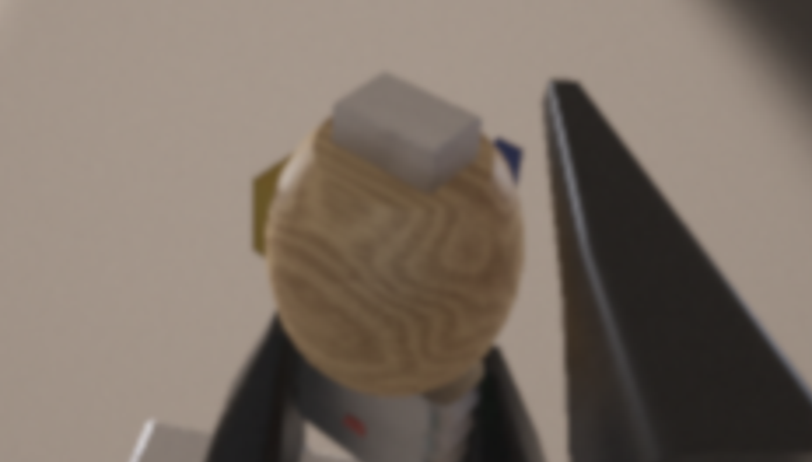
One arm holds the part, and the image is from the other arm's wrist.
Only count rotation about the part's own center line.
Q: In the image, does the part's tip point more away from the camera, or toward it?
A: toward
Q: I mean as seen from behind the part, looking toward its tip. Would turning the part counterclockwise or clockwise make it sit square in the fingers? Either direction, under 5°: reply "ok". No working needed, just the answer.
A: clockwise
